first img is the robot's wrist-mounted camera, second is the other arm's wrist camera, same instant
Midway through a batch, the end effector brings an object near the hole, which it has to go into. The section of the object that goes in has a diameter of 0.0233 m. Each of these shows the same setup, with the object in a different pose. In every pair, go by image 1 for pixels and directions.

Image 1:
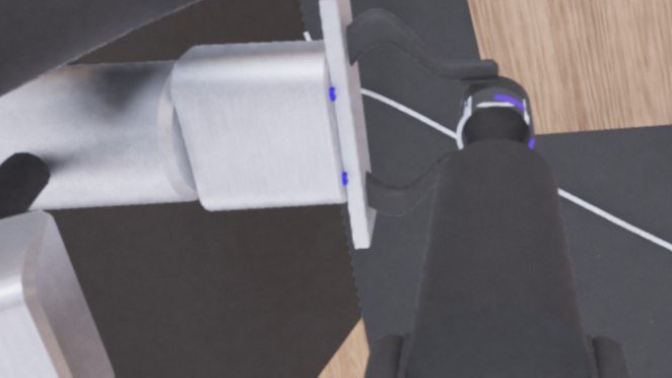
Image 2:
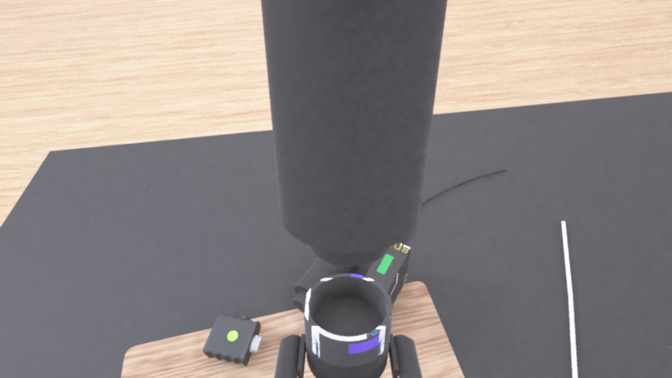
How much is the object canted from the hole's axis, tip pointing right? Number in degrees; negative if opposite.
0

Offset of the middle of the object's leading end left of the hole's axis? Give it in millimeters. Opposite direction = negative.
0.0

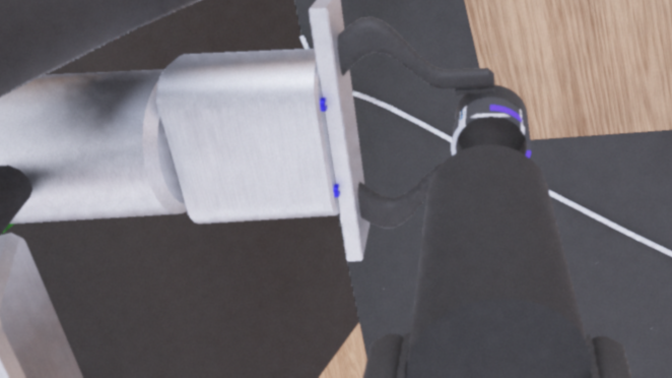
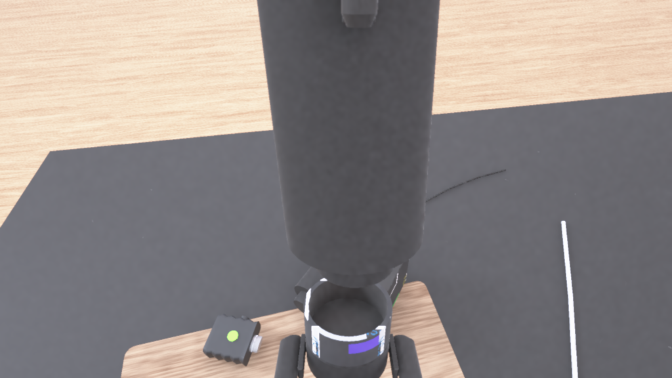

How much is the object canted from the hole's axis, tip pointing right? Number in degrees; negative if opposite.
-2

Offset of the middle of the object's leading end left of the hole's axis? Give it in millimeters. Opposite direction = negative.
1.3

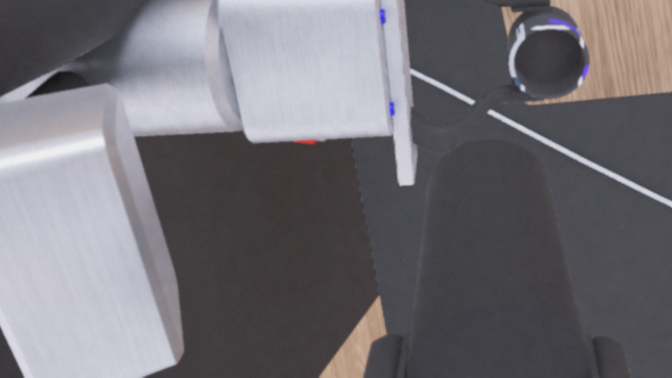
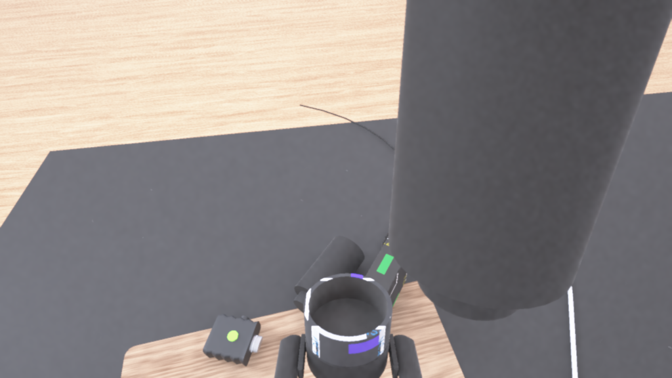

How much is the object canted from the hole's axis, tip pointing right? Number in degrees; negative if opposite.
-2

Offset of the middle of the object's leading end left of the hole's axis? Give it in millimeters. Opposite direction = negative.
23.6
